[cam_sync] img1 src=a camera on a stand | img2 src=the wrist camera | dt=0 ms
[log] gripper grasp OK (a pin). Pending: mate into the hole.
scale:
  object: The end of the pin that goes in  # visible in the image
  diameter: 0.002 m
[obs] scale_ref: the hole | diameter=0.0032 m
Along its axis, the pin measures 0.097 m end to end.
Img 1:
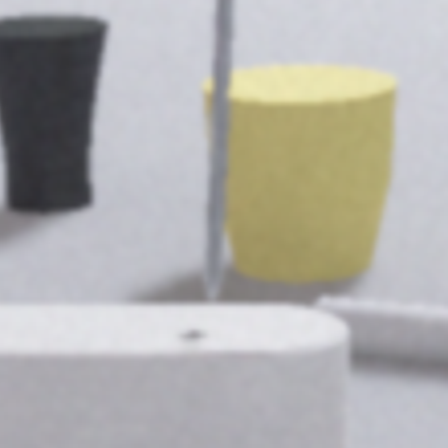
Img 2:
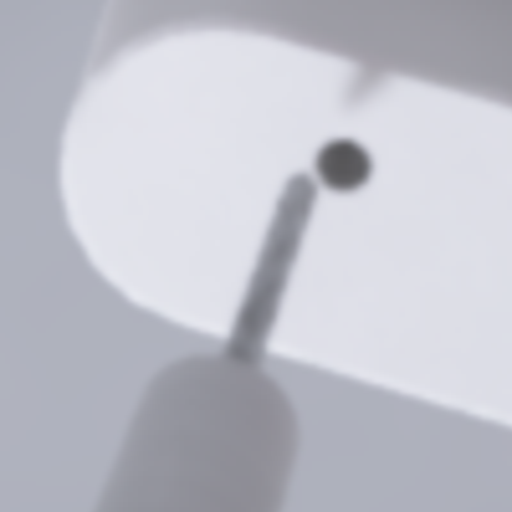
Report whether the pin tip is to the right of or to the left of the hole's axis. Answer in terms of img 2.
Left
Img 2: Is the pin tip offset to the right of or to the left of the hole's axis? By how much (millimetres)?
Left, 2.1 mm
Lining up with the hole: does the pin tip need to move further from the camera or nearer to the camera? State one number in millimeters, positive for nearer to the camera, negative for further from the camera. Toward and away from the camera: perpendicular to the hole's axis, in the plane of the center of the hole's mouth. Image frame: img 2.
-0.4
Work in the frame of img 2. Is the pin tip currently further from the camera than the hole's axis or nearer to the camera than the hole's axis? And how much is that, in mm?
Nearer, 0.4 mm
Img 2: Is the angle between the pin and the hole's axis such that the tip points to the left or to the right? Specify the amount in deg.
Right, 4 degrees
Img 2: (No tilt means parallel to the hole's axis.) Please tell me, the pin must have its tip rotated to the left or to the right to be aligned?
To the left.
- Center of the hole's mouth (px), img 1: (192, 335)
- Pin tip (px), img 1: (211, 303)
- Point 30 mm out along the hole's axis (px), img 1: (183, 49)
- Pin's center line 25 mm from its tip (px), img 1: (222, 64)
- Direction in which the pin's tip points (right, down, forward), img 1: [-0.06, 0.96, 0.27]
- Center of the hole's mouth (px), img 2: (344, 165)
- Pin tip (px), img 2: (306, 173)
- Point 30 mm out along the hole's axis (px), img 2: (327, 358)
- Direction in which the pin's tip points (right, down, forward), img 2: [0.31, -0.21, 0.93]
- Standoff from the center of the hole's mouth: 3.4 mm
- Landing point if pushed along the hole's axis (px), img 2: (308, 154)
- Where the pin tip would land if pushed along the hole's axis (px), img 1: (212, 335)
